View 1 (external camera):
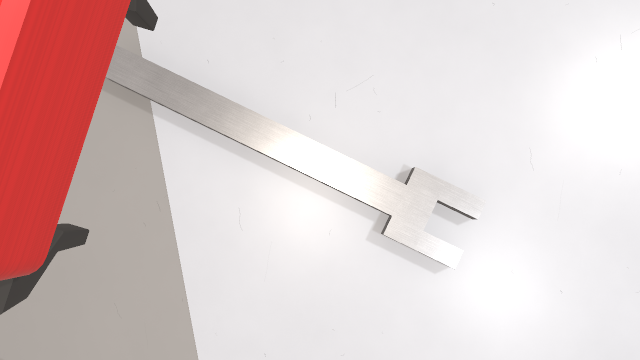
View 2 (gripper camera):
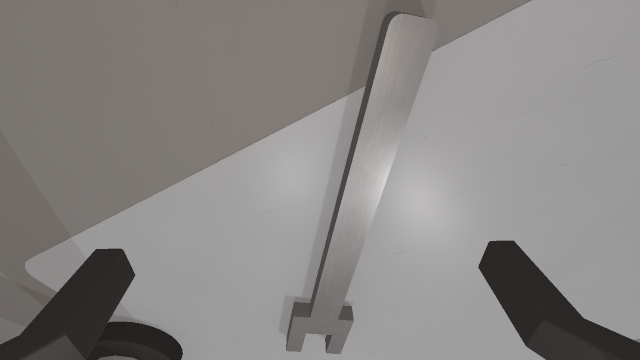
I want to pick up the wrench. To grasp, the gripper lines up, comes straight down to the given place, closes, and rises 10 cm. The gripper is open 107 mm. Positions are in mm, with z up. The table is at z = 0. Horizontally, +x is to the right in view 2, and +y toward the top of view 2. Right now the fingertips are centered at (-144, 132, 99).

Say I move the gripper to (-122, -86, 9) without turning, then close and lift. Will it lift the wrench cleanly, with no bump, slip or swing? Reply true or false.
false

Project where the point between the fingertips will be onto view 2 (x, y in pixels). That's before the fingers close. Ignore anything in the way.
(336, 346)
